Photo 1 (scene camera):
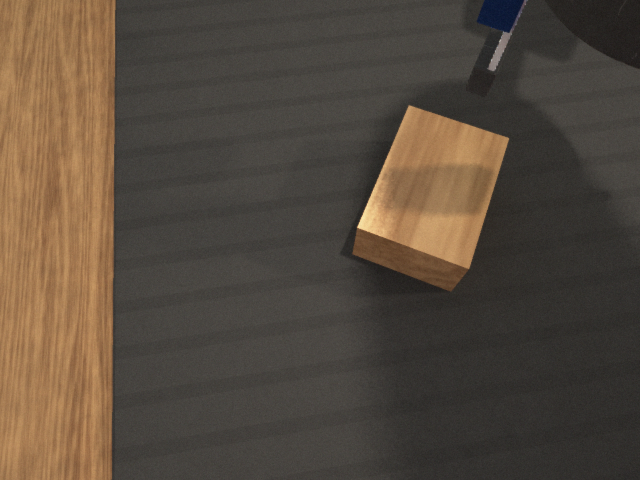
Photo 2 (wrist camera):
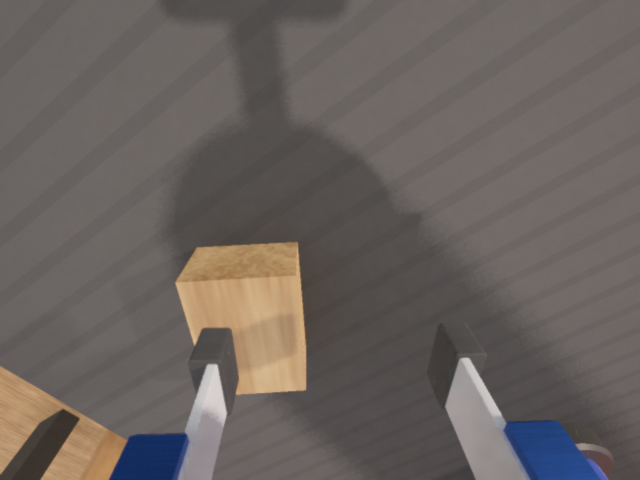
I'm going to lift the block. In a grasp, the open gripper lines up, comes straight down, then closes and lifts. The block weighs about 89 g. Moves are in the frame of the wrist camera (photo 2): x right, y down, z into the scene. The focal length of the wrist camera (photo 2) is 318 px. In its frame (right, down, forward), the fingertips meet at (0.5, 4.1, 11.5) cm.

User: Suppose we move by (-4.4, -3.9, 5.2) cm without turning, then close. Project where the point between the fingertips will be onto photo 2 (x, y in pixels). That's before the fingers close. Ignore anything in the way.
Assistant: (247, 243)

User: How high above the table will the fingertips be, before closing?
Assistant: 0.9 cm

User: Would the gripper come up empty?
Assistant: No.

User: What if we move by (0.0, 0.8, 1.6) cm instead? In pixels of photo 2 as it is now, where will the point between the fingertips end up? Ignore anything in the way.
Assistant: (333, 357)
